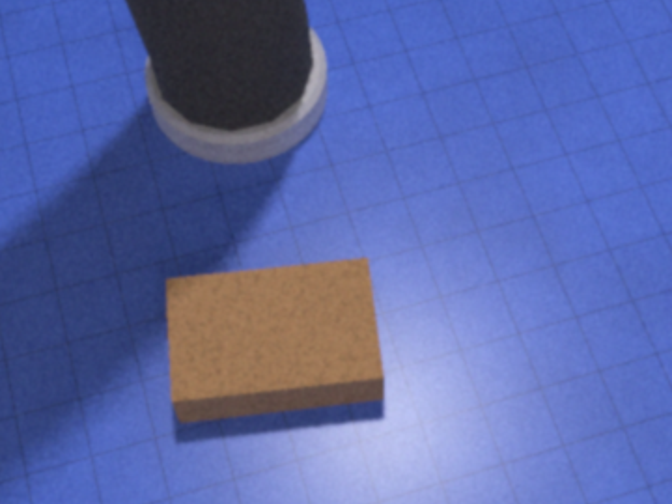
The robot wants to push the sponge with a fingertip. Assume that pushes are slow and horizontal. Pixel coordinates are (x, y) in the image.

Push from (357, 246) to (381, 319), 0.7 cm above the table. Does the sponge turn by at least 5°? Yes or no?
Yes
